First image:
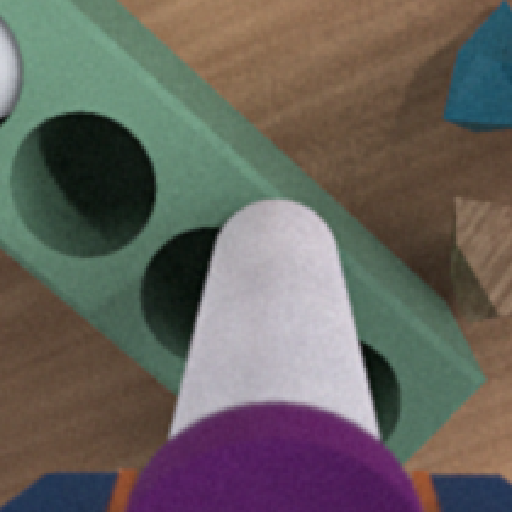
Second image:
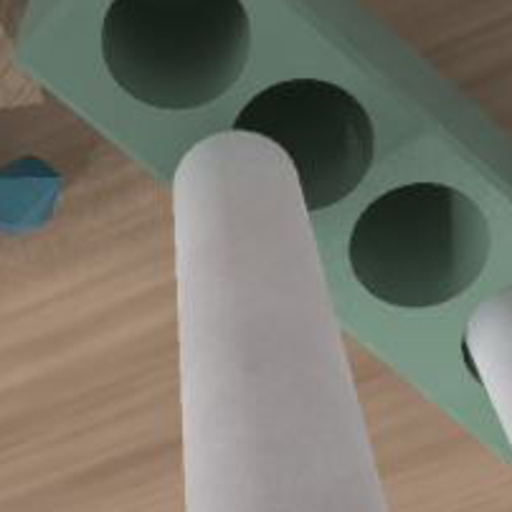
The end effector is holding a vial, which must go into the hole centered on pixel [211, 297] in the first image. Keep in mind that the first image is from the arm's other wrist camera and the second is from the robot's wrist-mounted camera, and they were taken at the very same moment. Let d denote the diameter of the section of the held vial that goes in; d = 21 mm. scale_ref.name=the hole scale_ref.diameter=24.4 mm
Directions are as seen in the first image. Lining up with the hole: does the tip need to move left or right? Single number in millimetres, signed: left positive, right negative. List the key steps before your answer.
Tip at [275, 260], hole at [211, 297]
Gap along the axis ≈ 1.1 mm
Pushed straight in, it lands at [275, 259]
Its miss has a component of 64.8 px right
Scale that way ≈ 5.87 px/mm
Offset = 64.8 / 5.87 = 11.0 mm
Final answer: 11.0
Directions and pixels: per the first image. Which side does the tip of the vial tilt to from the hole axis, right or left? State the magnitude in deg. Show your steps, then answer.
Tip at [275, 260]
50 mm back along its center line: [275, 336]
If it were straight, that would be at [275, 336]
The difference has a component of 0.0 px right
At about 7.58 px/mm, that's 0.0 / 7.58 = 0.0 mm
Its tail end leans asin(0.0 / 50) = 0° that way
Final answer: 0°
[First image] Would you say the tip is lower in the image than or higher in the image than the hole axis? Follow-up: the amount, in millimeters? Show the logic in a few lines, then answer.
Tip at [275, 260], hole at [211, 297]
Gap along the axis ≈ 1.1 mm
Pushed straight in, it lands at [275, 259]
Its miss has a component of 37.9 px toward the top of the picture
Scale that way ≈ 5.77 px/mm
Offset = 37.9 / 5.77 = 6.6 mm
Final answer: higher, 6.6 mm
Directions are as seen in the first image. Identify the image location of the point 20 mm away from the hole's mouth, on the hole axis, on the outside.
[205, 326]
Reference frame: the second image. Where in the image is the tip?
[235, 185]
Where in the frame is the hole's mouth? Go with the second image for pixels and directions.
[301, 146]
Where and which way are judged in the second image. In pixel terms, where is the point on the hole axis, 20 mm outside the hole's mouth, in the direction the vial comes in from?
[317, 200]
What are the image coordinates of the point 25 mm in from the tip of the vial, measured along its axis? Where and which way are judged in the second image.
[246, 259]
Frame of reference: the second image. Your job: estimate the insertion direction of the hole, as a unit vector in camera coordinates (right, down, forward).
[0.00, -0.33, 0.94]
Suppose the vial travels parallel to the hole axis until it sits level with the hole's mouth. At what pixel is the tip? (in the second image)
[235, 182]
